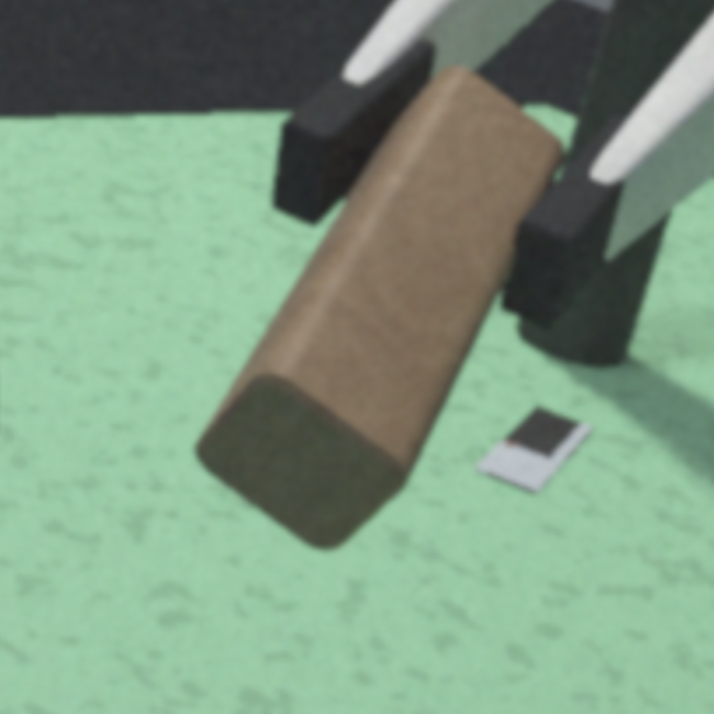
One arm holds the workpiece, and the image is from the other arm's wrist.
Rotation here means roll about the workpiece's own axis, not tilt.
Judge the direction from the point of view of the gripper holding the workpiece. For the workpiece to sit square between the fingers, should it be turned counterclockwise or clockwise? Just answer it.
Clockwise
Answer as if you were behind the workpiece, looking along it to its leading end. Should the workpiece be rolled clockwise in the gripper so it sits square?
Yes
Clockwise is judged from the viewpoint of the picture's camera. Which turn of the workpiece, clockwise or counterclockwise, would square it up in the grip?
Counterclockwise
